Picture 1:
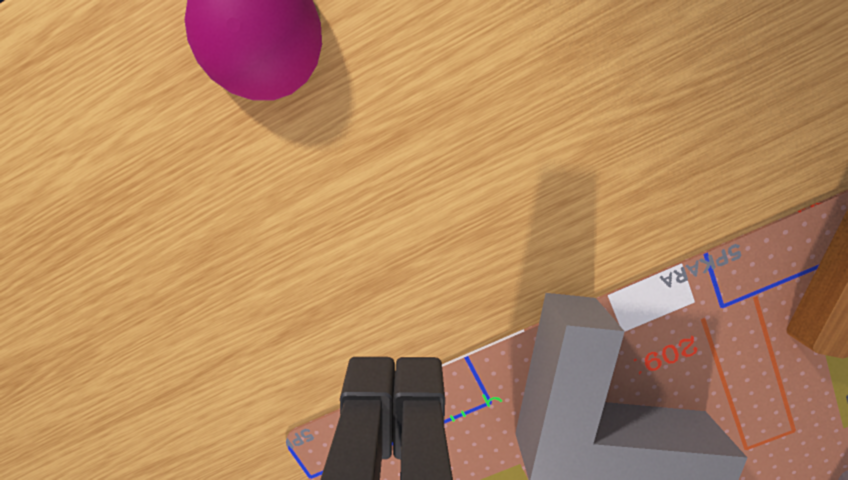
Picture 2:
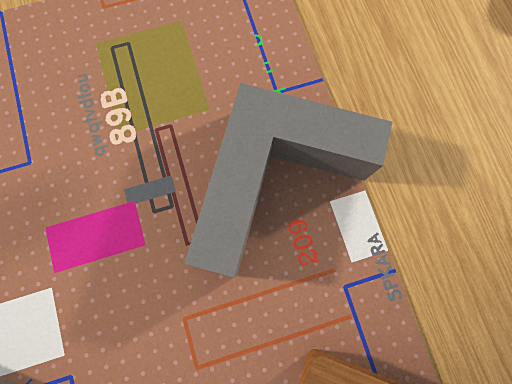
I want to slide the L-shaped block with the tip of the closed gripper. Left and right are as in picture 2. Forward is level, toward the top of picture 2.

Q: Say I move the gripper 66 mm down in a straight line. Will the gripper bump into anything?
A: No.
